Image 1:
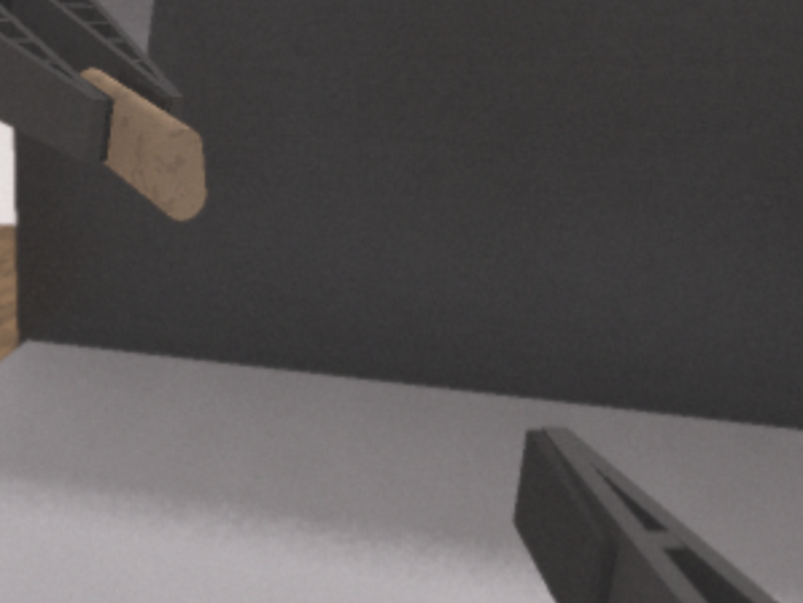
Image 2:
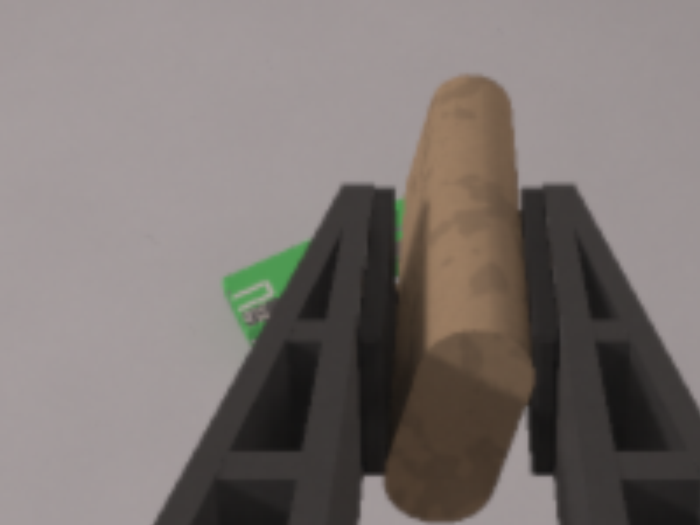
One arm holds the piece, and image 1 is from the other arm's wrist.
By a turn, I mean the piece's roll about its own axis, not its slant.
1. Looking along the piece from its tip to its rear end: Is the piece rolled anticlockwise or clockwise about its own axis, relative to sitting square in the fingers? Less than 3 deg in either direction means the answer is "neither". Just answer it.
Anticlockwise
